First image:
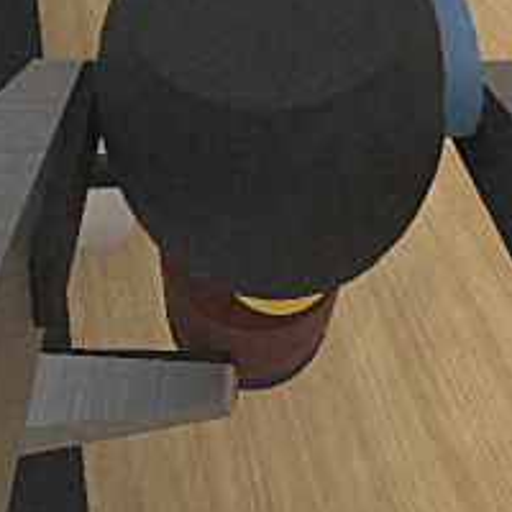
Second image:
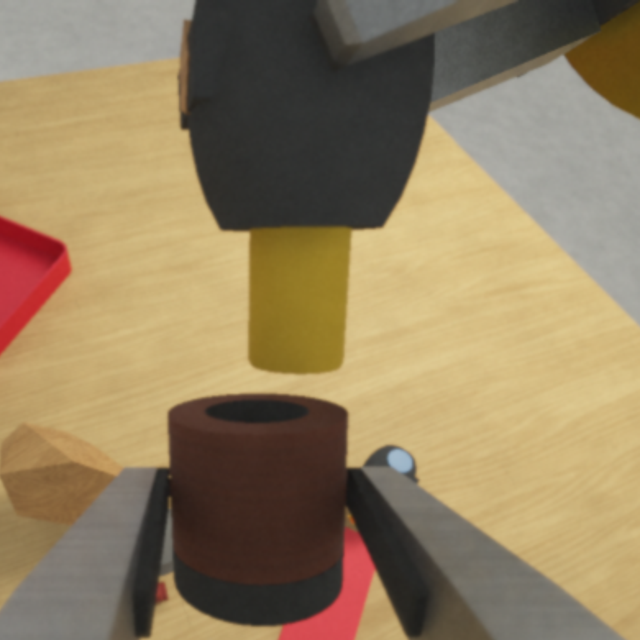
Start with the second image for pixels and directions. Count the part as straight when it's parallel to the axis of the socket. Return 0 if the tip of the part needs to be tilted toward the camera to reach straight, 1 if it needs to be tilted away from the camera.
0
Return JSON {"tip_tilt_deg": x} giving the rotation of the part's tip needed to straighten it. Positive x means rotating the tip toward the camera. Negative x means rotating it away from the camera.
{"tip_tilt_deg": 4}
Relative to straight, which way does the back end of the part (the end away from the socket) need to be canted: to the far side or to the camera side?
Far side
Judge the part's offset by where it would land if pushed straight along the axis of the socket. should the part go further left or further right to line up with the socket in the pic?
further left
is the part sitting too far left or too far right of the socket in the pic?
too far right
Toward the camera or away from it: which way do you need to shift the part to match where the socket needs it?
Toward
